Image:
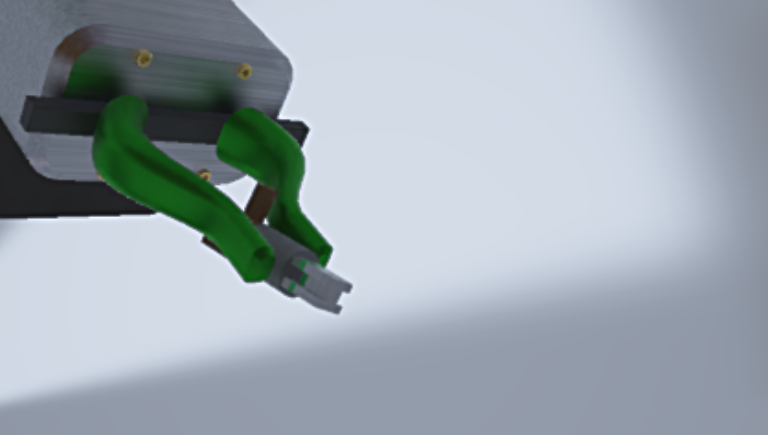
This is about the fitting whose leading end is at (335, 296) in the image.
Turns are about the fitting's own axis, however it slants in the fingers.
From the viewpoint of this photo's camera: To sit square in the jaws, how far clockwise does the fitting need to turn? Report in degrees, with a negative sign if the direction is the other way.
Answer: -17
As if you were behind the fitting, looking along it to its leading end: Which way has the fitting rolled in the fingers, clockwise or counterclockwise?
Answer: Counterclockwise
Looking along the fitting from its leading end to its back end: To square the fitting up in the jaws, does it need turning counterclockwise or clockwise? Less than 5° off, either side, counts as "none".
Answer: Counterclockwise
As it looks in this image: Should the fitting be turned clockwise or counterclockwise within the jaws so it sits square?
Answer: Counterclockwise
